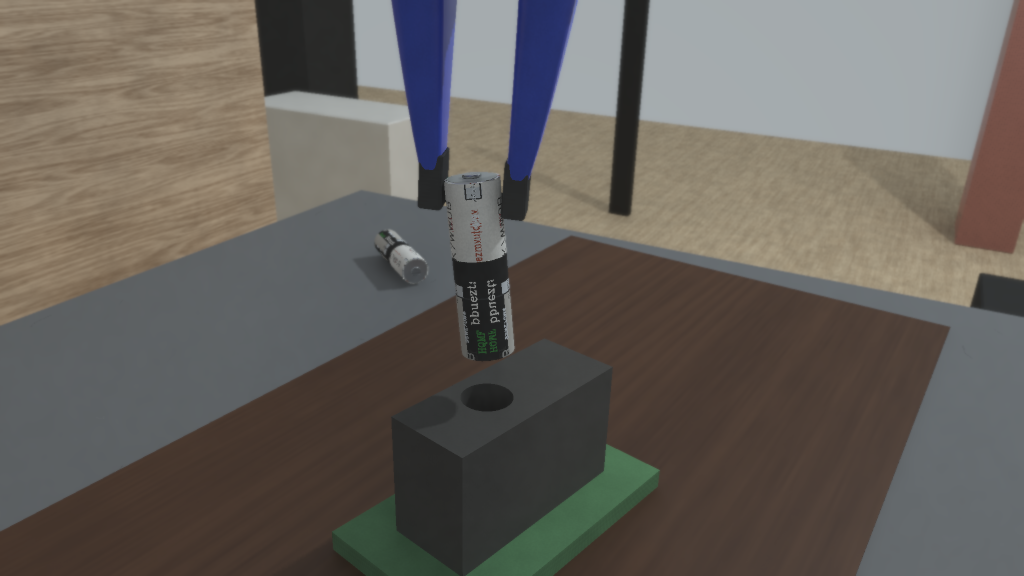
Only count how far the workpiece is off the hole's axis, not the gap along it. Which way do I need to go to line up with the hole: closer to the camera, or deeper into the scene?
Closer to the camera.

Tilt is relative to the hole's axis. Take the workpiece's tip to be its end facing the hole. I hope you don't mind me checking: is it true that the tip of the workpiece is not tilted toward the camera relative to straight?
No

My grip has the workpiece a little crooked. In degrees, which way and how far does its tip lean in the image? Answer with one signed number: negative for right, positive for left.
-6°

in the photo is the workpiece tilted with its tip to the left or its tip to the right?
right

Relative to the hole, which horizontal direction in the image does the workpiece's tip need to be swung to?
Left
